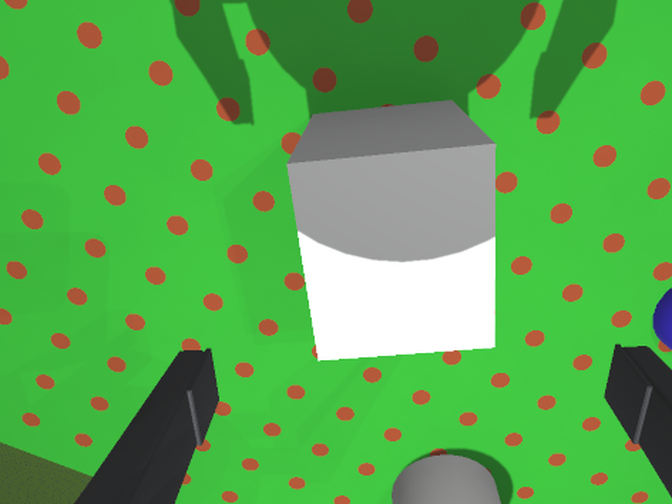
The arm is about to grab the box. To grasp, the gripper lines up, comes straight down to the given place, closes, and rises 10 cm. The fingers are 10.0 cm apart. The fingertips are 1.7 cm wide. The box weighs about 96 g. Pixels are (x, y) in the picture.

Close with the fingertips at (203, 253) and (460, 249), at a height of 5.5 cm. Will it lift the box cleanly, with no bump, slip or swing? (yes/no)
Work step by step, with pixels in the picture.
Way in: a finger hits the box at (480, 265).
Answer: no
